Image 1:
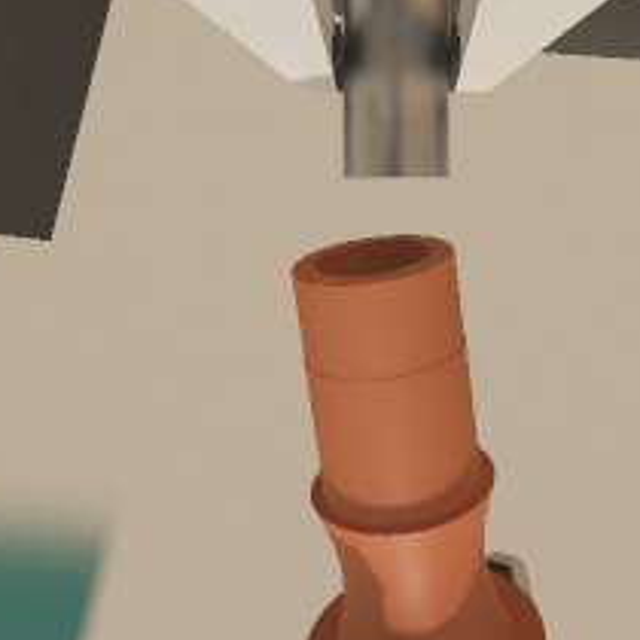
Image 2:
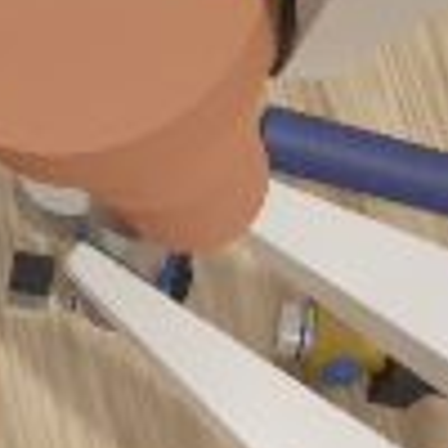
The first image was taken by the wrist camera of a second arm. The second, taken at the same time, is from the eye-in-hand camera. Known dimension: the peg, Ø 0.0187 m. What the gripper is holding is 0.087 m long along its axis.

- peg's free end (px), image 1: [396, 177]
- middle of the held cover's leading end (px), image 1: [372, 257]
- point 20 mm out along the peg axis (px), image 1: [396, 291]
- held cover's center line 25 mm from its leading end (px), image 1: [391, 397]
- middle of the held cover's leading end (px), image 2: [192, 179]
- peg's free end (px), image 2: [136, 191]
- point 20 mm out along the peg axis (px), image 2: [141, 160]
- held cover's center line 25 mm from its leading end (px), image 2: [168, 136]
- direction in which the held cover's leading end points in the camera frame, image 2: [0.23, 0.24, 0.94]
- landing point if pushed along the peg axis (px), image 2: [186, 198]
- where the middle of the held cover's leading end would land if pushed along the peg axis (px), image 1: [372, 176]

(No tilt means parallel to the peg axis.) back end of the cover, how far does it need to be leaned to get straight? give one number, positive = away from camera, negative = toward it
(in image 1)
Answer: -12°

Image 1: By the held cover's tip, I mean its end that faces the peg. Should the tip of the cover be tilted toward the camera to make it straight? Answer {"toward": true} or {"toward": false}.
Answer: {"toward": false}

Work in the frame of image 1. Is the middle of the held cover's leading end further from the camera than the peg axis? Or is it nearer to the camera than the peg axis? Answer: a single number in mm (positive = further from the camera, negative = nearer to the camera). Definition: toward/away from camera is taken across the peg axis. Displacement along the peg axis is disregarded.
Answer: -9
